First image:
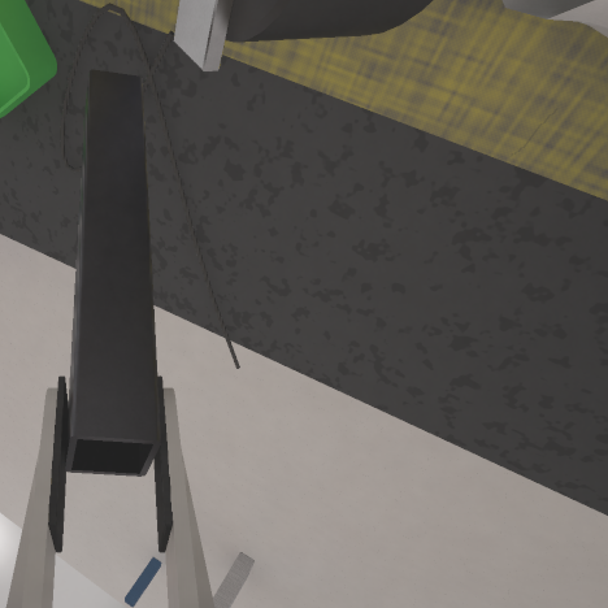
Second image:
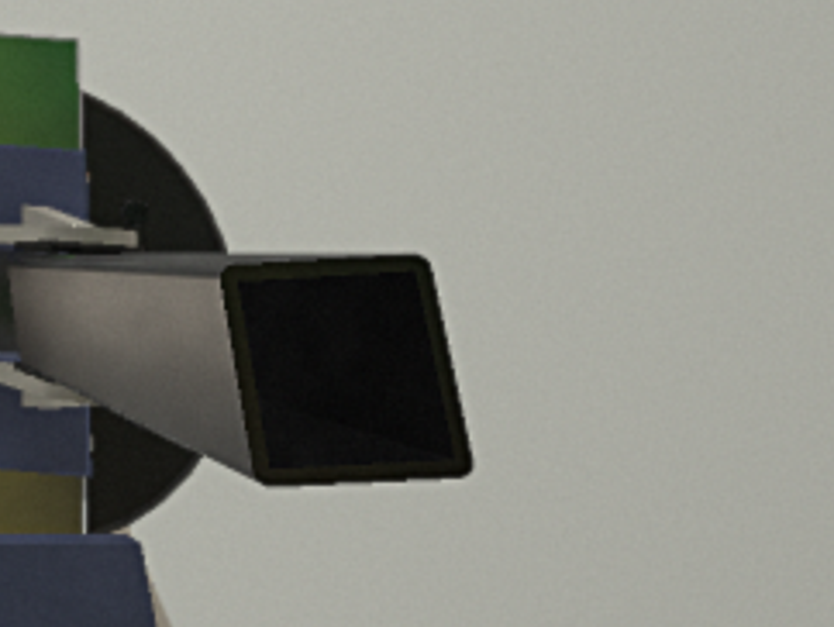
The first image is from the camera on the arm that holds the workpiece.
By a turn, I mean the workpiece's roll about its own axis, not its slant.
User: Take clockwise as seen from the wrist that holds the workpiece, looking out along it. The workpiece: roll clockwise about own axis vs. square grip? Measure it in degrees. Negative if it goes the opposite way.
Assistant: 8
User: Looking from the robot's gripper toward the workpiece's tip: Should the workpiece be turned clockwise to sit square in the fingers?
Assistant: no
